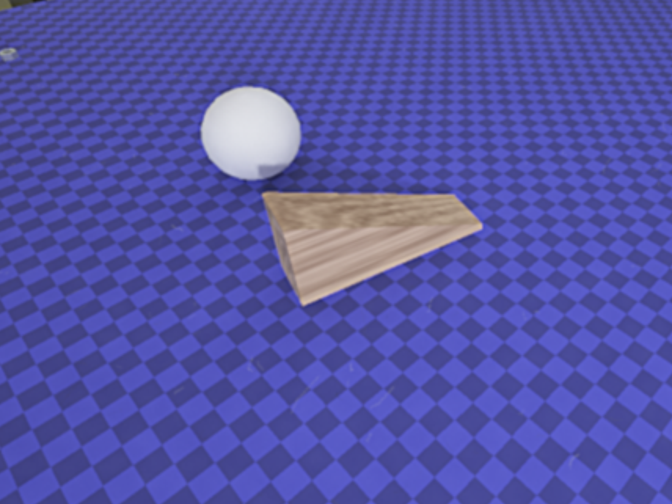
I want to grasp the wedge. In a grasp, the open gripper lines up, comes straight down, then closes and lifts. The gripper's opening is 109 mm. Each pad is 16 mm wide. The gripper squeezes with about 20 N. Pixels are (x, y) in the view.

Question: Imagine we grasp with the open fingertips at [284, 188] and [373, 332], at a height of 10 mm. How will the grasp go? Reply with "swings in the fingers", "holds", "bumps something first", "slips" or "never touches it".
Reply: holds
